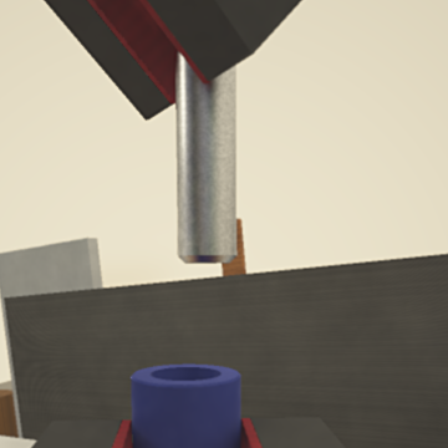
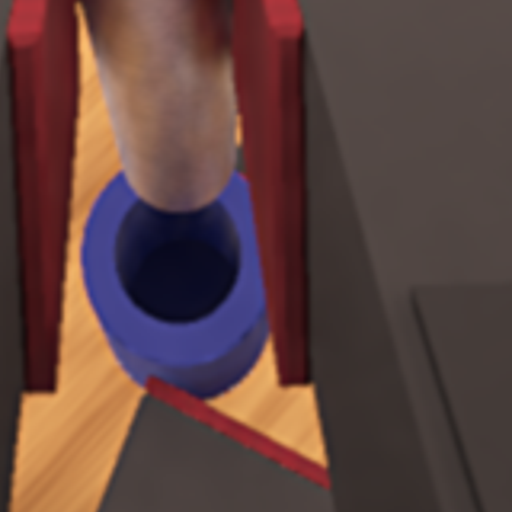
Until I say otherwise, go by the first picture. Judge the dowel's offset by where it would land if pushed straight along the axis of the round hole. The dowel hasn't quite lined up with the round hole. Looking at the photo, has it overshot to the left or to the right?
It has overshot to the right.
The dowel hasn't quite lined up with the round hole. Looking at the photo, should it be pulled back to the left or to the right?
It should be pulled back to the left.
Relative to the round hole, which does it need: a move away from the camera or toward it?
toward
